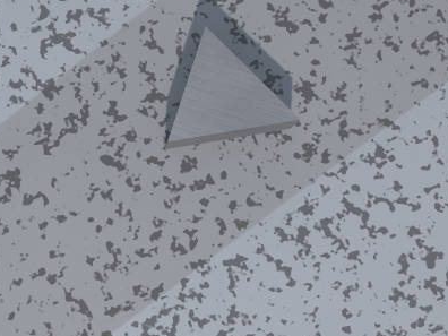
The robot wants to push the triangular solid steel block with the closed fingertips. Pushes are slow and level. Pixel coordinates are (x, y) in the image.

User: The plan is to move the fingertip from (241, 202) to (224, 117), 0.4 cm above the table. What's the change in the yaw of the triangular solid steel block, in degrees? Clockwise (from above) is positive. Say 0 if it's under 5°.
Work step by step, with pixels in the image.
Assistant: In the image, it goes mostly up.
The center of mass is at (221, 100).
The push's line passes through the center of mass.
Pushing up, through the center of mass, slides it with almost no turn.
Answer: 0
